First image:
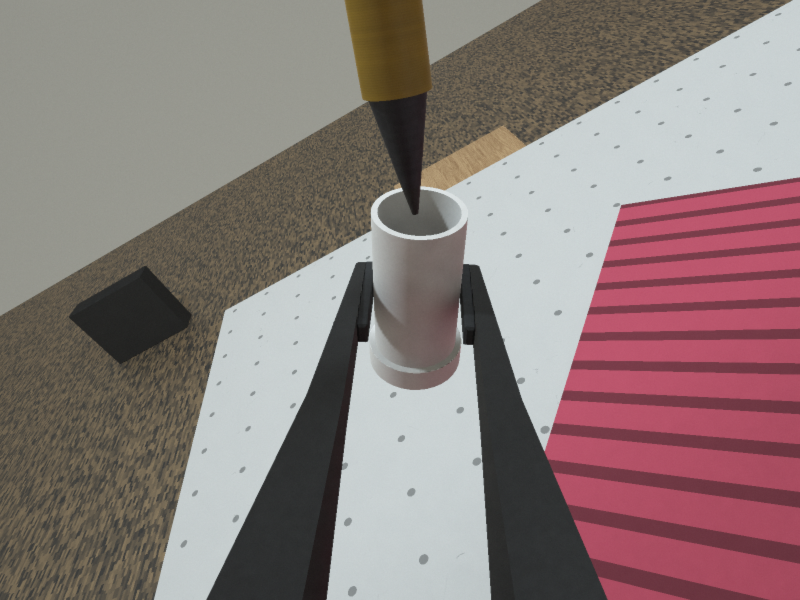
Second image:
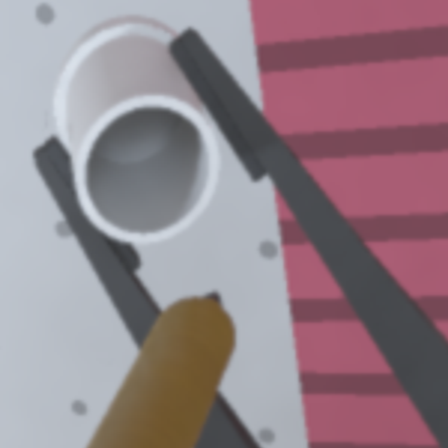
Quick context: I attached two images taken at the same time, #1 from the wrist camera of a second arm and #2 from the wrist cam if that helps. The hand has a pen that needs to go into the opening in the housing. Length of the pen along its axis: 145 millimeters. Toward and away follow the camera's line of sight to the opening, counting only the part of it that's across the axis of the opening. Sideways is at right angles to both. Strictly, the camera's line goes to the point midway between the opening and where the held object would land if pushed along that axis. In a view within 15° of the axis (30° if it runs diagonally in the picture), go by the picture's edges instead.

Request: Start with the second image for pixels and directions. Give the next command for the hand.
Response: Swing the pen's back end 12° right and 8° away from the camera, pivoting on its leading end. Shift the pen 4.0 mm left and 16.2 mm toward the camera. Then push it straight in.
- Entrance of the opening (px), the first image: (419, 211)
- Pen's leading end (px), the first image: (415, 213)
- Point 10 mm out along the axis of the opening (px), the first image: (420, 166)
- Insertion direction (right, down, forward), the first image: [-0.01, 0.74, 0.67]
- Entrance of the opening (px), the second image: (147, 171)
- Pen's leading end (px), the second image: (215, 294)
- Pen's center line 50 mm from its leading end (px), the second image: (154, 420)
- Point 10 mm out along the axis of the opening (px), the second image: (152, 192)
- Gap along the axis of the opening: 10.3 mm
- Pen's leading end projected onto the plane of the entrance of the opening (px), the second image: (207, 269)
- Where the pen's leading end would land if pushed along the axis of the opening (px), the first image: (413, 262)

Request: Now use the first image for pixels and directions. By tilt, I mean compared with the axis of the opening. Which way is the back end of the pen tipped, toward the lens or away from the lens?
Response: Away from the lens

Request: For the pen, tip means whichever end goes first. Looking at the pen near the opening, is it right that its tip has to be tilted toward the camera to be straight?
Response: No
